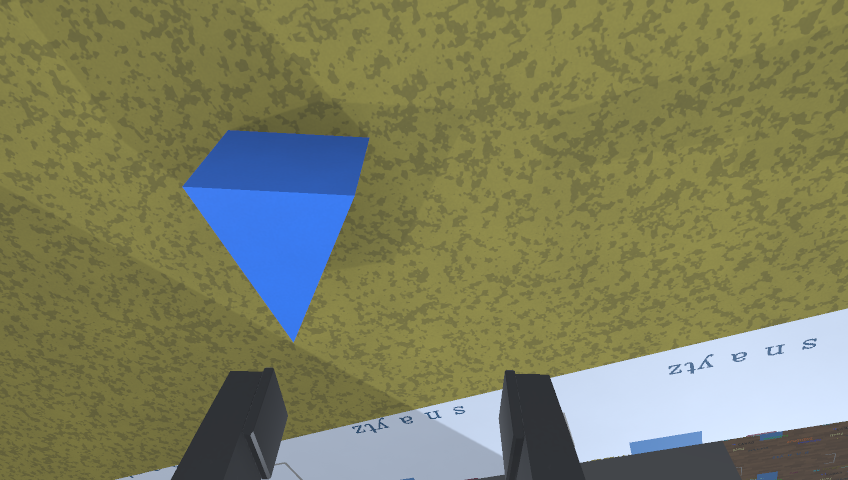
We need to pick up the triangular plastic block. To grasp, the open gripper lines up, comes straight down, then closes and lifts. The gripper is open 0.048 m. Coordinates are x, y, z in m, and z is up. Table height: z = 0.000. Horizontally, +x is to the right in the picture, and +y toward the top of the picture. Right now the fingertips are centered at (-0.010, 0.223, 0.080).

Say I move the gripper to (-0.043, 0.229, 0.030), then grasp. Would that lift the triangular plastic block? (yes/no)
yes

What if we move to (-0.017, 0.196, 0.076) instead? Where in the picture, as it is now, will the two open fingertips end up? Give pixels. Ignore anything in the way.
(273, 442) and (459, 444)

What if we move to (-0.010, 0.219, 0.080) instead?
(284, 401) and (499, 404)
